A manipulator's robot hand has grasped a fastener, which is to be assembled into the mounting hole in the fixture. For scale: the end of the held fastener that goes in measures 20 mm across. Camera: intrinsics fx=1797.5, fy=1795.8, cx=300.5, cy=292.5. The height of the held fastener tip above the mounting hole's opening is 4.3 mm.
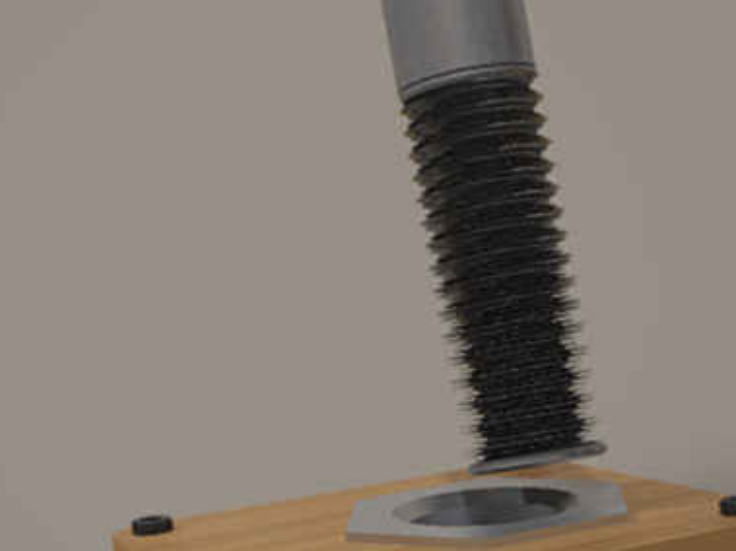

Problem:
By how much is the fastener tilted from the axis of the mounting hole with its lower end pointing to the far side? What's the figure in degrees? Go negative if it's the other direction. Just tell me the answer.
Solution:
-9
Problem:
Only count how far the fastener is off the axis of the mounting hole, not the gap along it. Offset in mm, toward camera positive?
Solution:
-3.7 mm
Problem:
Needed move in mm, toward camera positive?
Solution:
3.7 mm
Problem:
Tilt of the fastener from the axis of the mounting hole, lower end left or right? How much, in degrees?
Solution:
5° right
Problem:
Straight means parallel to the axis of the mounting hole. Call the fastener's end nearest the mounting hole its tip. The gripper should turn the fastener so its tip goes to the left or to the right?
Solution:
So the tip goes to the left.
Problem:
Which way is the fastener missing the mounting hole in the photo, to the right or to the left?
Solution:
It's missing it to the right.
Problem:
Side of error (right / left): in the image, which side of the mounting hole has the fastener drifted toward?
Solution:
Right
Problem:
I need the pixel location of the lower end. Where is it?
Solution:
(537, 464)
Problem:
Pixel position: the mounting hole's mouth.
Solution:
(485, 505)
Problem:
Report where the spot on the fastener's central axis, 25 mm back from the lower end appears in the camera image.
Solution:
(504, 283)
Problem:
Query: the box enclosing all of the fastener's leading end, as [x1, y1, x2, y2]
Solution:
[471, 453, 604, 476]
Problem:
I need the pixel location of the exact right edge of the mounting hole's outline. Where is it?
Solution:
(564, 500)
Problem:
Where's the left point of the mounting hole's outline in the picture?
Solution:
(406, 511)
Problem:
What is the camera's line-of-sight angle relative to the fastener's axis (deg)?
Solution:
89
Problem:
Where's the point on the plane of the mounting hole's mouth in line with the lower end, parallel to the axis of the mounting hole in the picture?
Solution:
(540, 496)
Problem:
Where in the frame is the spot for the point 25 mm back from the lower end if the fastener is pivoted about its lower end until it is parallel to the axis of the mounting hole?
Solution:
(522, 280)
